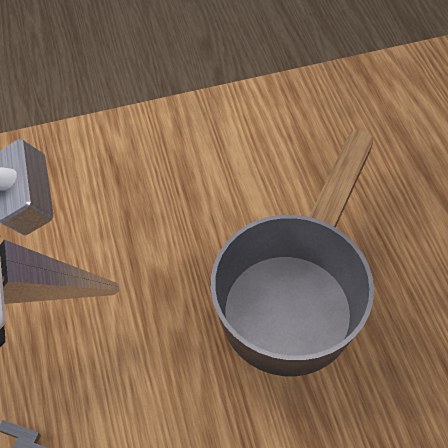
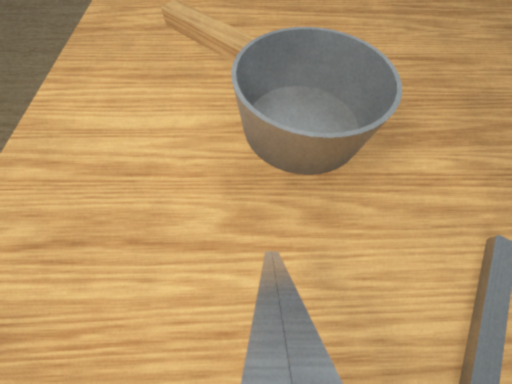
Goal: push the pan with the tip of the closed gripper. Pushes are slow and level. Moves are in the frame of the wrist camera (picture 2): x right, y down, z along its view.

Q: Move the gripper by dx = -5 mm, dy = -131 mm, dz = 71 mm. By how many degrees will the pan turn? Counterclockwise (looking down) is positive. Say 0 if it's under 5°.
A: -35

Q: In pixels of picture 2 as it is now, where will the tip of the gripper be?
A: (260, 73)

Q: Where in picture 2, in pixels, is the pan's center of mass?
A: (299, 104)
